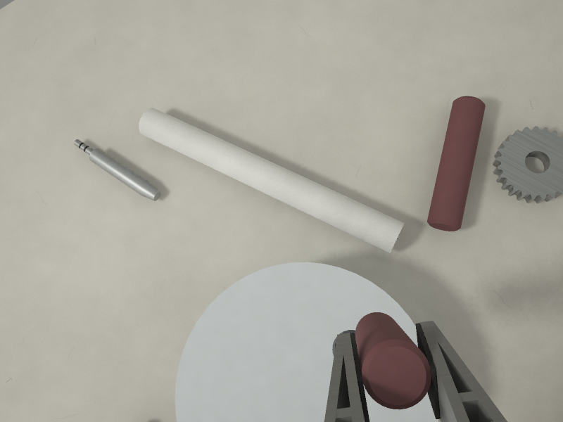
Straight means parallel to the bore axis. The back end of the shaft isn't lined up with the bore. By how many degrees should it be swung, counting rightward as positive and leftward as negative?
-2°

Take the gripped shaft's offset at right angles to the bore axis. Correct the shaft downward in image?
Yes

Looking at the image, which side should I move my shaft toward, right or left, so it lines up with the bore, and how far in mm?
Left, 9 mm

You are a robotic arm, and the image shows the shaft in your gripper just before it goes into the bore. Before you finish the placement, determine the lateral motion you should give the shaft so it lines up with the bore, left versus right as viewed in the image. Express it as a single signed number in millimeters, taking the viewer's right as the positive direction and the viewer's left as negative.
-9 mm

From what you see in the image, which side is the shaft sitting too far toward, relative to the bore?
The right

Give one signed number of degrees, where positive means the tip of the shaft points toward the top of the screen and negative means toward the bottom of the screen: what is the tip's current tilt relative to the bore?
8

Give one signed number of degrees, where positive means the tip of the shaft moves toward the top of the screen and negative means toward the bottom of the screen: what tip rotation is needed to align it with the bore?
-8

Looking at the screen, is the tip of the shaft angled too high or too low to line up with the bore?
Too high
